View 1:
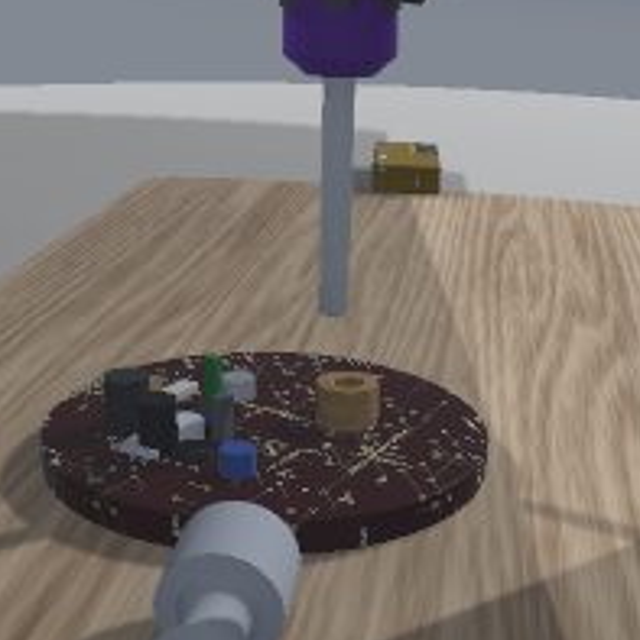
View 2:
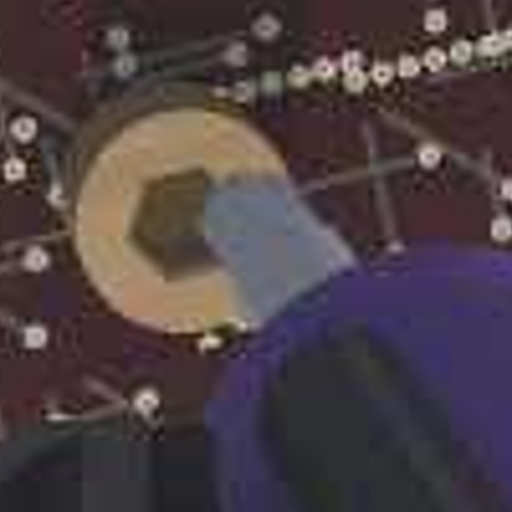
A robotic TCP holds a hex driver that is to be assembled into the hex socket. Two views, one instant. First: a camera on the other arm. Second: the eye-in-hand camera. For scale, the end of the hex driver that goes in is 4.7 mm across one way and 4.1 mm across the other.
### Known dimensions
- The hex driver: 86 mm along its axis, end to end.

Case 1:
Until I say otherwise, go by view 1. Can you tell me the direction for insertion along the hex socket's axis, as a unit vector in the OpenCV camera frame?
[-0.01, 0.89, 0.45]
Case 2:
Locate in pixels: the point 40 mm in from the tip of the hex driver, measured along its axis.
(339, 54)
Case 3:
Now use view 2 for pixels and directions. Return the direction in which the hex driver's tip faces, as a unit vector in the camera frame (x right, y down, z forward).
[-0.13, -0.03, 0.99]
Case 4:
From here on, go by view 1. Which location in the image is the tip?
(332, 313)
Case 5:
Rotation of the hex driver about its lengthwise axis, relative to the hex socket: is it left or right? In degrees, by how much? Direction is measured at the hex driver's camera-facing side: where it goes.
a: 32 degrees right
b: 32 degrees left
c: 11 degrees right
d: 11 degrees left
d
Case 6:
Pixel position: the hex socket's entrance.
(348, 381)
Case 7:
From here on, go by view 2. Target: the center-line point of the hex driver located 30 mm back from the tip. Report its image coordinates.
(387, 423)
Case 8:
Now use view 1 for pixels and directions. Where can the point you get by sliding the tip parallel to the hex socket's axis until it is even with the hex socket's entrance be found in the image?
(330, 383)
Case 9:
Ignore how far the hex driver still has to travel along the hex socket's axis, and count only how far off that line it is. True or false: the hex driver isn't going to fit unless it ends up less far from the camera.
False
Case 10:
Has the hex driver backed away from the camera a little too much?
No
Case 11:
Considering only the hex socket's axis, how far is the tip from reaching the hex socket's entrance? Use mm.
12 mm
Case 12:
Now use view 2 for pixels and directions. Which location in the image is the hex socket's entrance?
(186, 221)
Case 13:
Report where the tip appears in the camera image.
(253, 219)
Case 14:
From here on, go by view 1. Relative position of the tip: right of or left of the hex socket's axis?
left
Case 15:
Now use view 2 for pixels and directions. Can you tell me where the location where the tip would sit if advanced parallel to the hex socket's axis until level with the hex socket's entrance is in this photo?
(214, 160)
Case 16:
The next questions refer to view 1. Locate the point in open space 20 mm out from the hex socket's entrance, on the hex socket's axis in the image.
(352, 259)
